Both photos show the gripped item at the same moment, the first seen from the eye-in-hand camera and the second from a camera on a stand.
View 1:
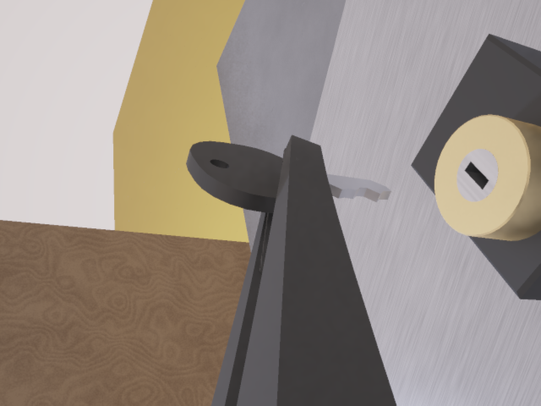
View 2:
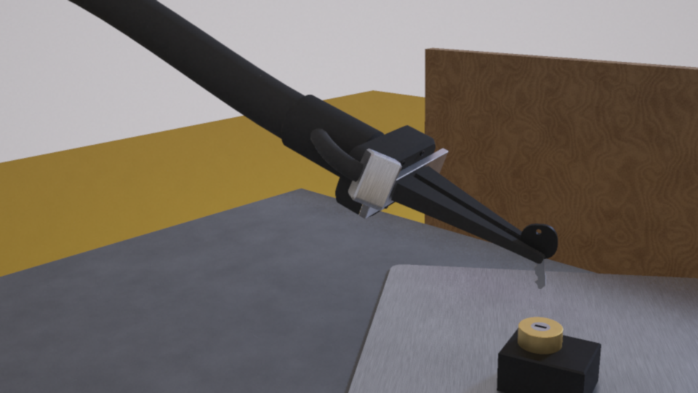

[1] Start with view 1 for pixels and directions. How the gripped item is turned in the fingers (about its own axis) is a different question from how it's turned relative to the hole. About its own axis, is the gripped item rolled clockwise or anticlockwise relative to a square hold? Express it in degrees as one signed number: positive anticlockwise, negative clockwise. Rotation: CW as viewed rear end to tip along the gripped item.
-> 10
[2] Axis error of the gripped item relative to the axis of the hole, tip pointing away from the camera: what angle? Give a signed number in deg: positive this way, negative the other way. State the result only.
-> 4
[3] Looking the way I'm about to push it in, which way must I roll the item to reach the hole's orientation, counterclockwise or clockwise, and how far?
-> Clockwise, 10°.
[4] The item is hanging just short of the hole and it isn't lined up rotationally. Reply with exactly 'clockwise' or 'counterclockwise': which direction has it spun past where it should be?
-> counterclockwise
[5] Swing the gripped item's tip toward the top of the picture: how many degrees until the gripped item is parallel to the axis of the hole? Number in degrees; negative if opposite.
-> -1
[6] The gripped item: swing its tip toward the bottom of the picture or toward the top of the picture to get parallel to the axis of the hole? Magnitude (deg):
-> 1° down
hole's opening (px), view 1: (476,175)
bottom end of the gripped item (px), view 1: (386,193)
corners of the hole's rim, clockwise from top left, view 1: (470,161), (489,180), (482,189), (464,170)
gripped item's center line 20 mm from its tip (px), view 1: (318,184)
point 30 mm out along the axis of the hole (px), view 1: (383,158)
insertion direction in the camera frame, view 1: [0.90, 0.11, 0.43]
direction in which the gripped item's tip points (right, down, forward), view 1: [0.87, 0.09, 0.49]
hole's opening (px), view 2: (540,326)
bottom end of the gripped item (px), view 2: (540,288)
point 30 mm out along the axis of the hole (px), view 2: (542,289)
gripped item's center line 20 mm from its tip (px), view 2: (539,262)
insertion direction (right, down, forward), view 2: [0.03, 0.95, 0.30]
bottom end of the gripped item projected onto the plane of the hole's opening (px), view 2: (538,321)
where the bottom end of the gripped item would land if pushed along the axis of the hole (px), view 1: (470,205)
